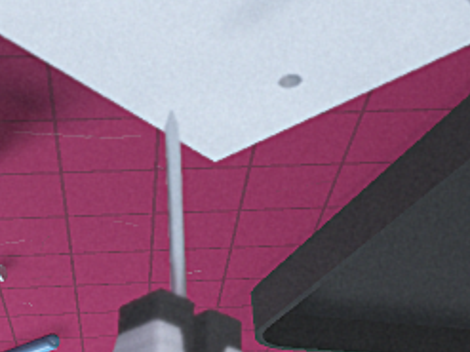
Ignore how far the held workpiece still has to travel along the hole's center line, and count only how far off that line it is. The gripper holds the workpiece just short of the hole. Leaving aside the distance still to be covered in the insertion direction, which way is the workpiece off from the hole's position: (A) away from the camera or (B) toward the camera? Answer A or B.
B
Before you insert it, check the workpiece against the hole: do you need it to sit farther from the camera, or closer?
Farther
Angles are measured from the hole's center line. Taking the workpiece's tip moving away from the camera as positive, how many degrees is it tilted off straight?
8°
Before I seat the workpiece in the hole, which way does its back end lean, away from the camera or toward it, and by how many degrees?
Toward the camera, by 8 degrees.
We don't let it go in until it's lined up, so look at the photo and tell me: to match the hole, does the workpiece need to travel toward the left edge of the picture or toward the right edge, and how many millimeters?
Toward the right edge, 18.3 mm
